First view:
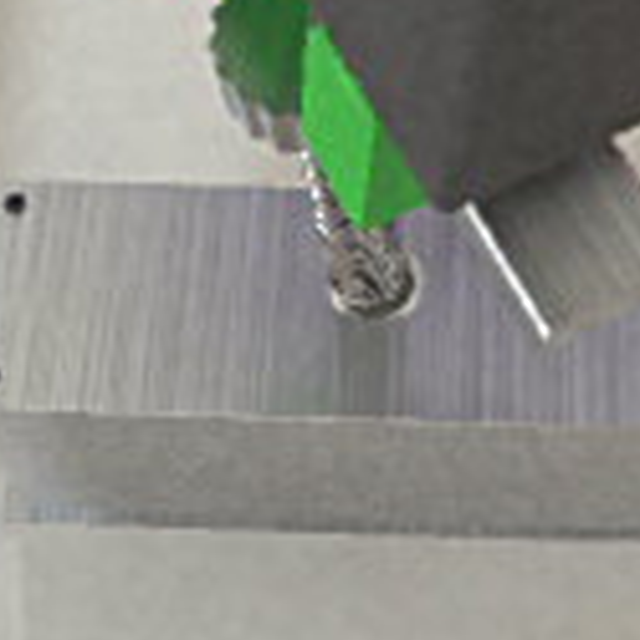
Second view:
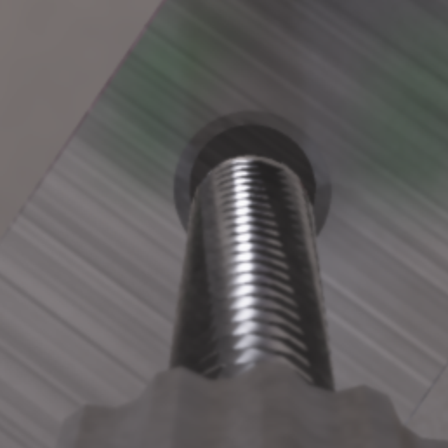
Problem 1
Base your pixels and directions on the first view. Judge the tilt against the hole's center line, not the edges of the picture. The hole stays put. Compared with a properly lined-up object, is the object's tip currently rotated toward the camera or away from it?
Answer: The tip is rotated 4° away from the camera.
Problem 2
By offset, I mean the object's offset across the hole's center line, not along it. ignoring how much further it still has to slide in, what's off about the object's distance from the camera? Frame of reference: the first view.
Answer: it's too close
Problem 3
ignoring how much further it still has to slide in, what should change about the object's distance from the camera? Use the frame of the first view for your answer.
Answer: make it farther
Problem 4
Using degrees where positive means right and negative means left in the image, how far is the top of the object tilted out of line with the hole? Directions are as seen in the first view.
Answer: -4°
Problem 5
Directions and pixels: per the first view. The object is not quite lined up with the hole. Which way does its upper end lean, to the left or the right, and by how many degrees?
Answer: To the left, 4°
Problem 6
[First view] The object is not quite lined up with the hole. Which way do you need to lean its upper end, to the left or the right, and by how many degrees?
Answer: To the right, 4°
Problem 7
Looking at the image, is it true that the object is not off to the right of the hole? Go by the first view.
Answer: Yes
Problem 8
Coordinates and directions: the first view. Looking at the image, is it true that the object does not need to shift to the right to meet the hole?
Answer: No
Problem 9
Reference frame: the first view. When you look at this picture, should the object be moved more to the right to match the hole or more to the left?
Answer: right
